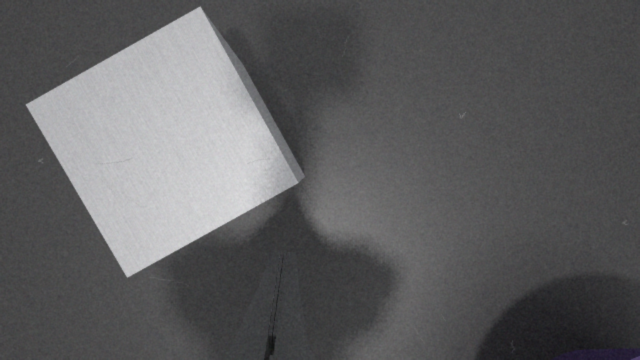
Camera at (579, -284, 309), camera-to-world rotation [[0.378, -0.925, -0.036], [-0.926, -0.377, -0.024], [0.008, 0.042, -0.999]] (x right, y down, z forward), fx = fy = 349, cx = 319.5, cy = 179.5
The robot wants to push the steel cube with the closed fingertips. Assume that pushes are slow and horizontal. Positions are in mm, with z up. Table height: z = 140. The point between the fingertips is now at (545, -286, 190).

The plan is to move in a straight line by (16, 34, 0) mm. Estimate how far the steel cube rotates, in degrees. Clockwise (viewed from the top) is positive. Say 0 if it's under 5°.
0

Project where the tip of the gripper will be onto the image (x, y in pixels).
(207, 179)
